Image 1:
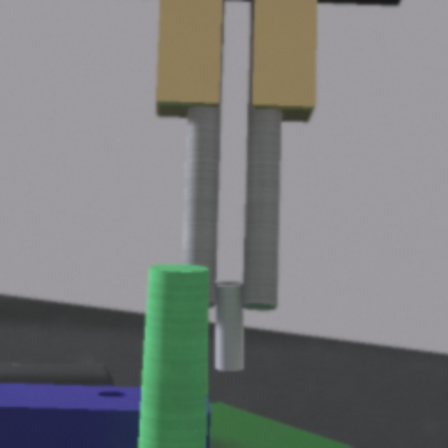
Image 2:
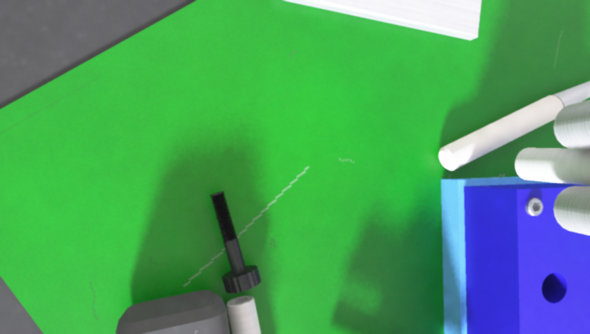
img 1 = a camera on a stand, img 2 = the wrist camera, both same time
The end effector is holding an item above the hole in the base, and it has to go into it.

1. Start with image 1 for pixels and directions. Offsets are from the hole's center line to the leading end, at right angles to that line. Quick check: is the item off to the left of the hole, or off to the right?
It's off to the right.
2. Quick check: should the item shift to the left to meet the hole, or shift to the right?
It should shift to the left.
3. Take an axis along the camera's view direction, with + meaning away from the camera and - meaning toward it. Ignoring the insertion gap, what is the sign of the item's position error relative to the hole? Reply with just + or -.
+
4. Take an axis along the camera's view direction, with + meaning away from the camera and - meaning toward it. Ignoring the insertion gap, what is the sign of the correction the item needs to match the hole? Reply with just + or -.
-
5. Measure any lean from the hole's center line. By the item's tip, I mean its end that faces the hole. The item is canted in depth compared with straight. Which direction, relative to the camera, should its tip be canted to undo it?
Toward the camera
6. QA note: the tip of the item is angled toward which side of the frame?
Right
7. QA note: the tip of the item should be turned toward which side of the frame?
Left
